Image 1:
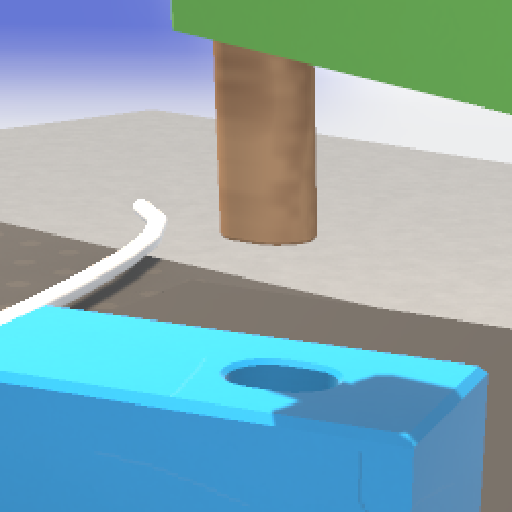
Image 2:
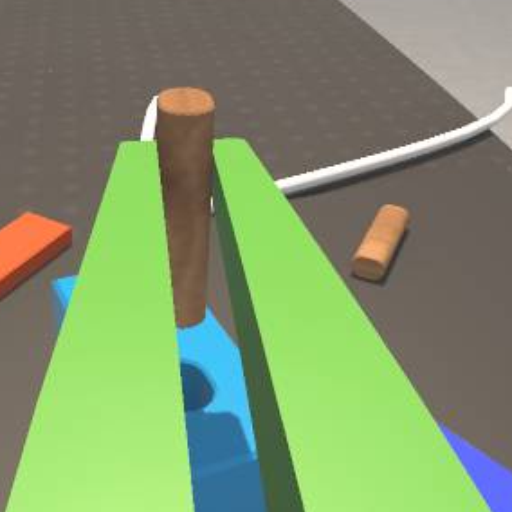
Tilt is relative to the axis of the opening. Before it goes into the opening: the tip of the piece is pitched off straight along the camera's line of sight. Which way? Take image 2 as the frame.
Toward the lens
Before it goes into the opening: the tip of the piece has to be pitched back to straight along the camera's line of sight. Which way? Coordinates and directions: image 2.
Away from the lens
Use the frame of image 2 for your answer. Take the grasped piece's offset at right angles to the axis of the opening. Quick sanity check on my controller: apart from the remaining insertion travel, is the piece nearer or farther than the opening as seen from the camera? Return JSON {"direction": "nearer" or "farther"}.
{"direction": "farther"}
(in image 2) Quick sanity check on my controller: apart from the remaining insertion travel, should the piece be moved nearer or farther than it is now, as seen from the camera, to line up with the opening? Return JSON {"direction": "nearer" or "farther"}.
{"direction": "nearer"}
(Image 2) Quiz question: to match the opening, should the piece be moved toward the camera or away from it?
Toward it
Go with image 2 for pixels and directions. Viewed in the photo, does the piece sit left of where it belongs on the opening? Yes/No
Yes
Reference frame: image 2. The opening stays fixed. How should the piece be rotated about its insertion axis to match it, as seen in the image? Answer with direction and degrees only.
counterclockwise 19 degrees
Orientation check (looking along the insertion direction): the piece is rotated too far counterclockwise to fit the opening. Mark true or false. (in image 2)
False
